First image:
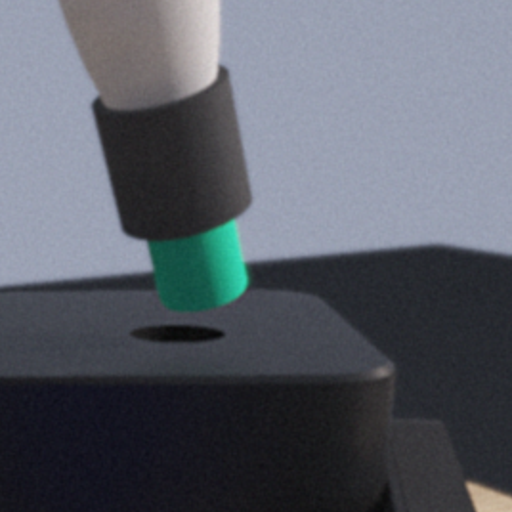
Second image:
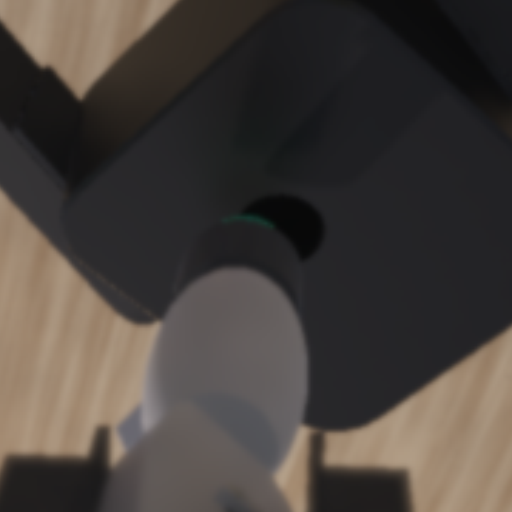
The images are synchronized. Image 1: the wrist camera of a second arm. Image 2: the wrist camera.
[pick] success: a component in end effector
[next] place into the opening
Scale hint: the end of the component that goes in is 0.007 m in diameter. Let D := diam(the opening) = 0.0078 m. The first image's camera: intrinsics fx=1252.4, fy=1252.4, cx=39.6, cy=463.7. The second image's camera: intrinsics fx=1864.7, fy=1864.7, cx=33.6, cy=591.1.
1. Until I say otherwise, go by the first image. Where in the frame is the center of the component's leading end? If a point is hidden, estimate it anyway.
(203, 292)

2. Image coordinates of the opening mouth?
(177, 333)

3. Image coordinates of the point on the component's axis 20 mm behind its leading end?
(149, 41)

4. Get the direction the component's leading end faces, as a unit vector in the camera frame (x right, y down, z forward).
[0.26, 0.83, 0.50]

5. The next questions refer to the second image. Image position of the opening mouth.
(280, 231)

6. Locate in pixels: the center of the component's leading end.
(243, 254)

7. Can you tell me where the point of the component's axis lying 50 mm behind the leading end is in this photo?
(208, 499)

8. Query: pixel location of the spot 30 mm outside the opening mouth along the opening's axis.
(269, 471)

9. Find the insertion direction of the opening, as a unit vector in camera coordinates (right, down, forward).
[0.11, -0.74, 0.66]

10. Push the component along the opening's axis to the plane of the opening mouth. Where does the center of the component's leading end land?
(245, 227)

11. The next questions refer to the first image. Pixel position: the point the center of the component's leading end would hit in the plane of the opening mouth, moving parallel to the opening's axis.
(202, 339)

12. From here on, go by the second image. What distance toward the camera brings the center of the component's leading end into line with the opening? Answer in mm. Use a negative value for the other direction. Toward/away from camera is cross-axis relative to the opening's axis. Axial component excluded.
0

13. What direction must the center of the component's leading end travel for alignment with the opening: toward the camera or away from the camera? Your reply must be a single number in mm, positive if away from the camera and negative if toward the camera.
0

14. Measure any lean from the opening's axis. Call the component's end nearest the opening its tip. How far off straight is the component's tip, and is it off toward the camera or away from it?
20.0°, away from the camera

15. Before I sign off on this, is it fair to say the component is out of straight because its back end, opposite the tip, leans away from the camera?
No

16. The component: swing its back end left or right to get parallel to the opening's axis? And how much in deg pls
right, 1.1°
